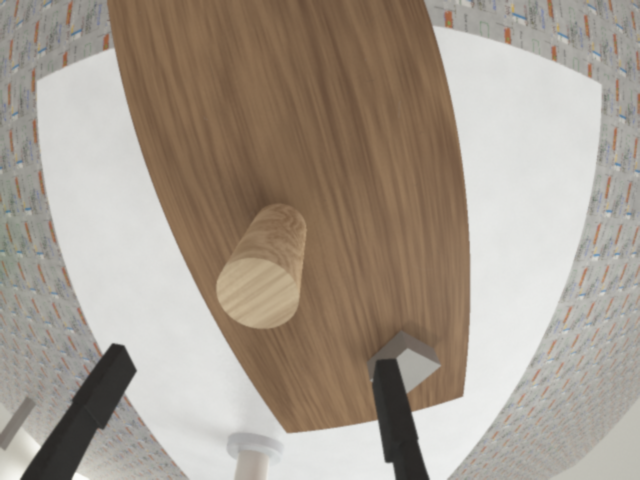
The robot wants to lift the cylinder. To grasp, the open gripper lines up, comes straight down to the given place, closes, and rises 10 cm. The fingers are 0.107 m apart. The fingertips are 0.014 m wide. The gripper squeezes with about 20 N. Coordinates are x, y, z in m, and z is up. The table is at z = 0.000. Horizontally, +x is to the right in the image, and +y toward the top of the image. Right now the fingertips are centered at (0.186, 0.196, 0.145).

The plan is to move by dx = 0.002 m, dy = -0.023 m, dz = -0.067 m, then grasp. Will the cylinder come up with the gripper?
No.

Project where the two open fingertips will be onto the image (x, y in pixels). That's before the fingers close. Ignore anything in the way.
(192, 314) and (356, 317)
